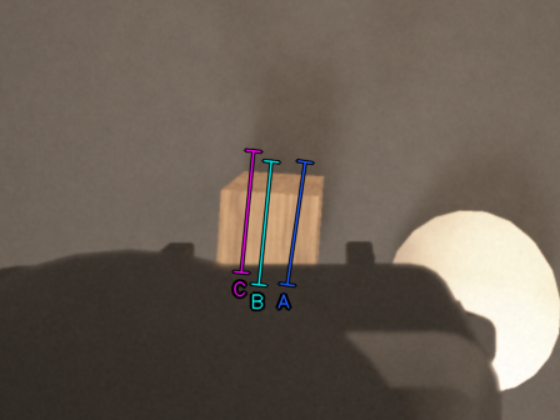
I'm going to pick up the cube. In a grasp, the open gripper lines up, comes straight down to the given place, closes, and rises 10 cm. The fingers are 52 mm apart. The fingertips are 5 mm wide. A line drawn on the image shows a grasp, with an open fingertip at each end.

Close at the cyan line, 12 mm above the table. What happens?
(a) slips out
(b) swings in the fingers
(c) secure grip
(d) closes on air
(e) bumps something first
c
